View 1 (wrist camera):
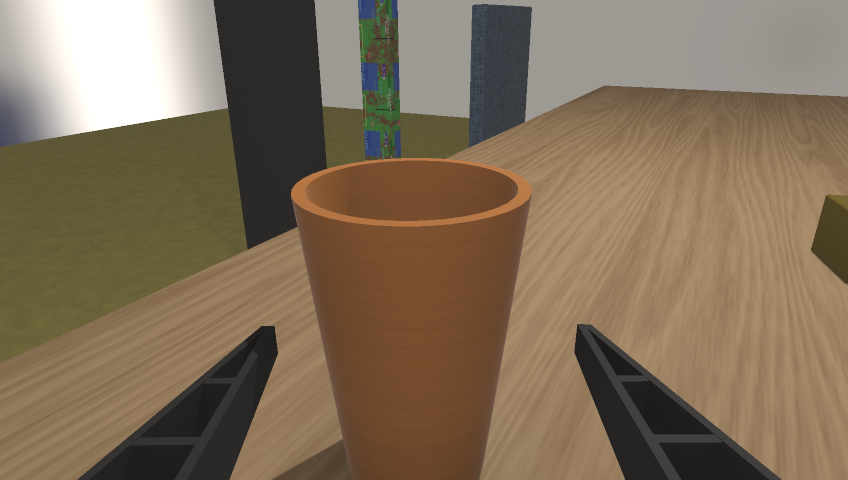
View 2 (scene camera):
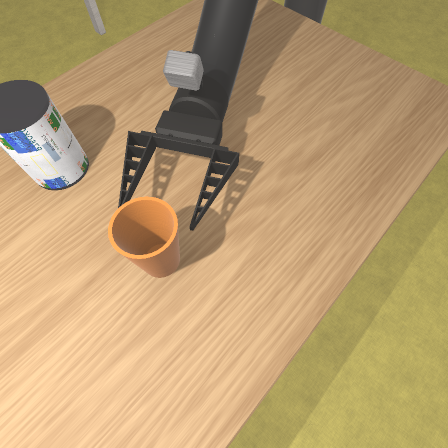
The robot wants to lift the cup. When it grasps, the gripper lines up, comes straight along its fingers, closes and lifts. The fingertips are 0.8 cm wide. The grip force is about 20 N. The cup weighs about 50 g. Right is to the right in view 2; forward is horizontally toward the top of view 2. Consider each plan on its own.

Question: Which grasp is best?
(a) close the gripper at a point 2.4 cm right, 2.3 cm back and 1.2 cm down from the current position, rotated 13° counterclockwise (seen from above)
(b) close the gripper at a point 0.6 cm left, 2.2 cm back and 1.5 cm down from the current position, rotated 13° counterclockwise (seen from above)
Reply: (b)
